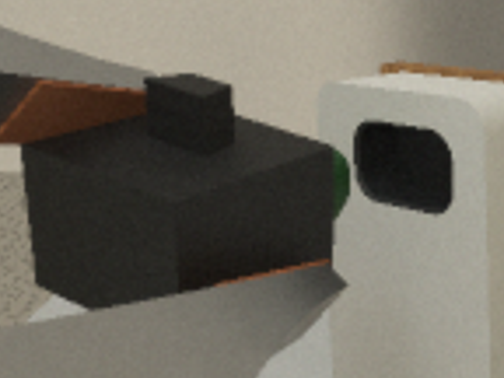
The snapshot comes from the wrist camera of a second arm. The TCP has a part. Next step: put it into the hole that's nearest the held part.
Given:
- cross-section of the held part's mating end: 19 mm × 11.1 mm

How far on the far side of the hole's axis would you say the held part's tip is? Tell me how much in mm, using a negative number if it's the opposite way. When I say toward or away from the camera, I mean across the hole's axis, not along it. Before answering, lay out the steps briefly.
Tip at (309, 168), hole at (401, 166)
Gap along the axis ≈ 9.3 mm
Pushed straight in, it lands at (359, 156)
Its miss has a component of 38.1 px further from the camera
Scale that way ≈ 4.38 px/mm
Offset = 38.1 / 4.38 = 8.7 mm
Answer: 8.7

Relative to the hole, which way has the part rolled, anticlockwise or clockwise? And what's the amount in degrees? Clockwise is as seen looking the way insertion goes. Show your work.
Across its tip, its midline runs from (309, 140) to (309, 196)
Matched to the hole, that would run from (305, 139) to (313, 197)
So it's rolled about 9° clockwise
Answer: clockwise, 9°

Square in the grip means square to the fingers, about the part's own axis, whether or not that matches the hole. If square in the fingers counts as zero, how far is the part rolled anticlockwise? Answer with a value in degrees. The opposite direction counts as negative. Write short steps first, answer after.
Across its tip, its midline runs from (309, 140) to (309, 196)
Square in the fingers, that would run from (321, 148) to (297, 188)
So it's rolled about 31° anticlockwise
Answer: 31

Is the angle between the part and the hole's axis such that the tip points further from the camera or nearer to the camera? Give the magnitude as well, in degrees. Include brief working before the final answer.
If it were straight, the part would be seen about 54° from end-on
It's seen about 49° from end-on
Its back end leans 54 - 49 = 5° nearer to the camera, so its tip points further from the camera
Answer: further, 5°

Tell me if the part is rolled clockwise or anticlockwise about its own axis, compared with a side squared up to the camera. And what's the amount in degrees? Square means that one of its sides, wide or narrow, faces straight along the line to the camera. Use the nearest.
clockwise, 30°

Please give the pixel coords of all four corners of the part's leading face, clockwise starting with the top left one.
(270, 128), (350, 153), (349, 210), (271, 183)

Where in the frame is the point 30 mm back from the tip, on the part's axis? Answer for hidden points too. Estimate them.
(114, 241)

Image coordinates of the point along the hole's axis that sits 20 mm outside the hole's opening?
(287, 197)

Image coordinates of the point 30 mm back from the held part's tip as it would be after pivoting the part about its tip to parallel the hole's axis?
(95, 220)

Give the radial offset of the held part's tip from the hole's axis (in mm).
9.2 mm
